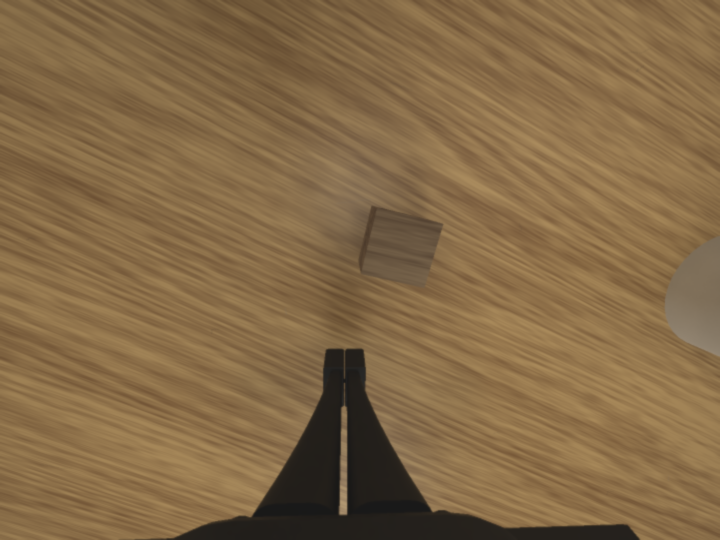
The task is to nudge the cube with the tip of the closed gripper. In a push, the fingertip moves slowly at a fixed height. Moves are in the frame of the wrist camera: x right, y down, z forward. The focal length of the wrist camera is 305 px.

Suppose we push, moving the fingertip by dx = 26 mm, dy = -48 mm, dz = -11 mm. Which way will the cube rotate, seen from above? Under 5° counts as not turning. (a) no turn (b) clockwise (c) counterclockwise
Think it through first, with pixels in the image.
The push goes from [344, 366] to [409, 255].
In the image, it goes mostly up.
The center of mass is at [396, 244].
The push's line passes right of the center of mass.
Pushing up, right of the center of mass, turns it counterclockwise.
Answer: c

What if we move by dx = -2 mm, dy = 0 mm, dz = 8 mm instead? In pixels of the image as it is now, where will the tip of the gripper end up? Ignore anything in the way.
[341, 361]
